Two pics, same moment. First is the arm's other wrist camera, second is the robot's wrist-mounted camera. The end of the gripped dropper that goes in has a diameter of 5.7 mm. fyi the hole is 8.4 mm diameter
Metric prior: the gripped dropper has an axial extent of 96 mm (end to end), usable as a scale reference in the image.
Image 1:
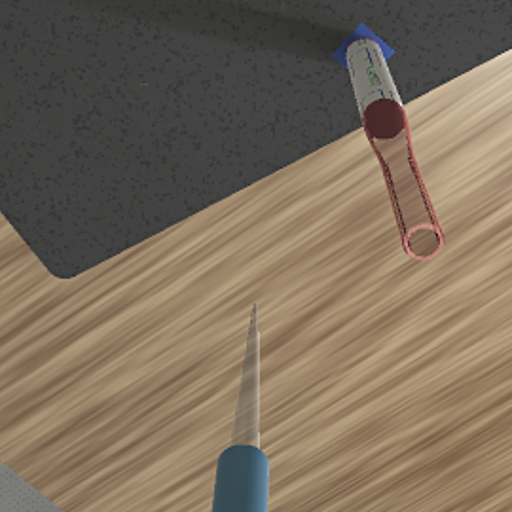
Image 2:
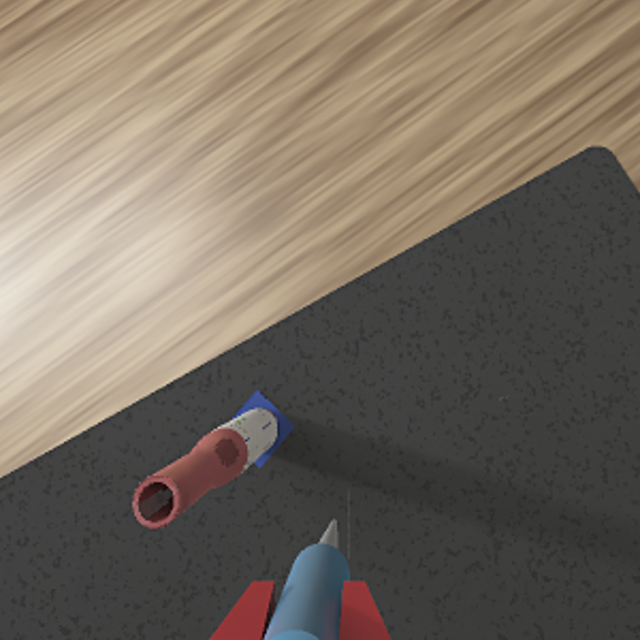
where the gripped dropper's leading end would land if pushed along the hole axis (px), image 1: (258, 246)
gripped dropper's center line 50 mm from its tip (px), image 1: (242, 477)

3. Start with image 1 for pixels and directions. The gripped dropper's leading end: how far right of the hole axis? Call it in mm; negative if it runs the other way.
-42.5

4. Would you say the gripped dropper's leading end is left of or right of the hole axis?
left
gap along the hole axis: 26.3 mm
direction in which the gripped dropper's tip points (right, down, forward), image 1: [0.00, -0.33, 0.94]
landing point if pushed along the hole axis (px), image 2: (342, 499)
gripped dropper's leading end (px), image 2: (334, 522)
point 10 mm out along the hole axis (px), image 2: (144, 510)
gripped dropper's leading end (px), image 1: (255, 305)

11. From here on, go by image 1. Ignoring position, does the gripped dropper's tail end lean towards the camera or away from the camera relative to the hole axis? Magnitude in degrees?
away, 1°
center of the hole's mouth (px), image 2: (156, 502)
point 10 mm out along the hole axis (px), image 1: (430, 263)
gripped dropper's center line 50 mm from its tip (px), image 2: (319, 580)
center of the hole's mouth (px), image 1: (423, 242)
